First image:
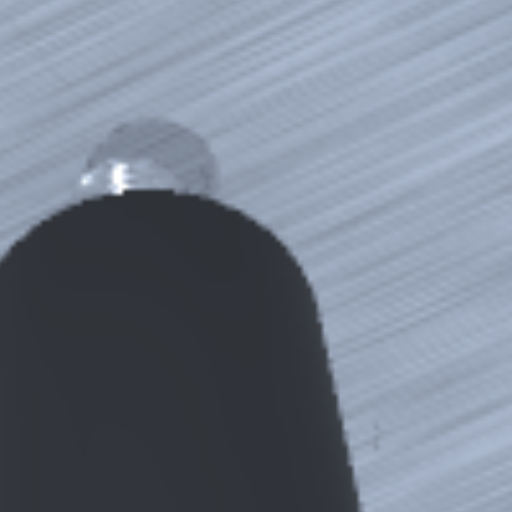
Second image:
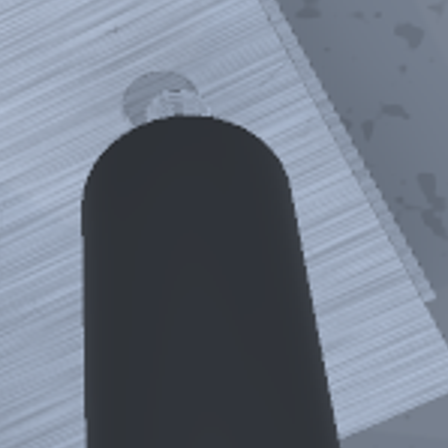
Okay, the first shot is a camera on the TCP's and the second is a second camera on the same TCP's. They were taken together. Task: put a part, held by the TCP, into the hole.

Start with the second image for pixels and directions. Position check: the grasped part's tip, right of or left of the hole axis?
right
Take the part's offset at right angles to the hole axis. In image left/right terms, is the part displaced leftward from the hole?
No
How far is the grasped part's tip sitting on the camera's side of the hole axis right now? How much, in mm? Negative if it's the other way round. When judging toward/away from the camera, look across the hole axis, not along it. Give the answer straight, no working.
0.1
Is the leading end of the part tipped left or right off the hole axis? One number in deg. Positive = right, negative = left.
1
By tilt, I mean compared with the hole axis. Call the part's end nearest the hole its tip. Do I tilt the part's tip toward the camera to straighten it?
No.
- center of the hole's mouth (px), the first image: x=151, y=179
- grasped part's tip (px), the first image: x=128, y=204
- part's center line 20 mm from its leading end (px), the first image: x=146, y=355
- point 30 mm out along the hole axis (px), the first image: x=181, y=428
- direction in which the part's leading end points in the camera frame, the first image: [-0.01, -0.31, 0.95]
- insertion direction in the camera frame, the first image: [-0.01, -0.35, 0.94]
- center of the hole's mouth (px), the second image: x=161, y=106
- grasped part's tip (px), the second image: x=177, y=116
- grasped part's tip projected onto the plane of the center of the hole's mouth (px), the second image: x=176, y=104
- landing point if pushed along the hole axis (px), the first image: x=126, y=183
